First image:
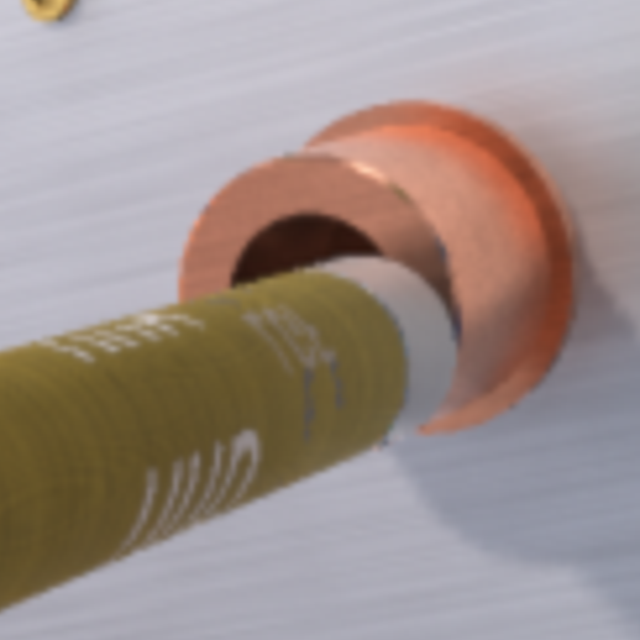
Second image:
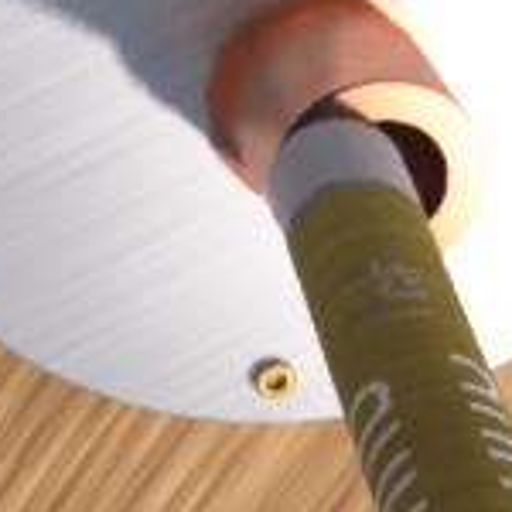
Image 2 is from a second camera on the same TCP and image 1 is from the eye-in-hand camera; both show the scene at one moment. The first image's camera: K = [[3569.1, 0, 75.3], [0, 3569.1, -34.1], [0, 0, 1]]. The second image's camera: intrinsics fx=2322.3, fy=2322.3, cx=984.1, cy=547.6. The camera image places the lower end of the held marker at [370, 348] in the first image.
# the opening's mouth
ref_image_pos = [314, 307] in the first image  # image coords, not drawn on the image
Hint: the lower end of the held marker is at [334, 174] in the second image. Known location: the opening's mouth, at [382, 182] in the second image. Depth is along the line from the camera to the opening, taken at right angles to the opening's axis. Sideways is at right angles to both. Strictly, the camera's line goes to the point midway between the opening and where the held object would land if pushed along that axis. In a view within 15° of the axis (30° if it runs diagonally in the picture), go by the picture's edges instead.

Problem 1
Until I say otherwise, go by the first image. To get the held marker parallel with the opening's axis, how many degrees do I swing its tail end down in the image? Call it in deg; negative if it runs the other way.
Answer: 1
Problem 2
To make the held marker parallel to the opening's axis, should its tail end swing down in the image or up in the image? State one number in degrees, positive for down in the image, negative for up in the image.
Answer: 1
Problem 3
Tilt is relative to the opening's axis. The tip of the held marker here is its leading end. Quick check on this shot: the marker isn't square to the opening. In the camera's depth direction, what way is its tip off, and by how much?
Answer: Away from the camera, 6°
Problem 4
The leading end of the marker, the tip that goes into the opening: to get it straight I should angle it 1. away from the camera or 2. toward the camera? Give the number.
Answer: 2
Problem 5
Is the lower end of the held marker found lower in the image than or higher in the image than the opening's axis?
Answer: Lower
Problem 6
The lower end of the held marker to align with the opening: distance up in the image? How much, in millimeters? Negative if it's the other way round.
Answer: 4.8
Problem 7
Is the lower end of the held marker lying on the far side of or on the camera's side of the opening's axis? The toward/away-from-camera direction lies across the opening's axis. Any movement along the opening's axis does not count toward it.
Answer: Camera's side
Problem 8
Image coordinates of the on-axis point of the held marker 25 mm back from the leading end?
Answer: [267, 384]
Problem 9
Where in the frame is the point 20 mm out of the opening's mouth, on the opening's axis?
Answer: [211, 347]
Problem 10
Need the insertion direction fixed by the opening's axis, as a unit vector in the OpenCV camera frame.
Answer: [0.46, -0.07, 0.89]
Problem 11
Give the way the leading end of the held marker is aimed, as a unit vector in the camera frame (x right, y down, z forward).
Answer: [0.39, -0.01, 0.92]
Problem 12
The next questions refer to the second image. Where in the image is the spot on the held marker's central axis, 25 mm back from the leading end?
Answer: [380, 295]
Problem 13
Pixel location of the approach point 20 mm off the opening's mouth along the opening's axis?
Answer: [433, 263]
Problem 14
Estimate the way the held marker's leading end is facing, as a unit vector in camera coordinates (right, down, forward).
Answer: [-0.39, -0.62, 0.68]
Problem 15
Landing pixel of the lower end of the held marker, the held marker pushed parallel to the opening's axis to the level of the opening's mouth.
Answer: [332, 171]
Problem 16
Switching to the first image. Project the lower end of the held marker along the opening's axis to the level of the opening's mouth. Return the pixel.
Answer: [374, 346]
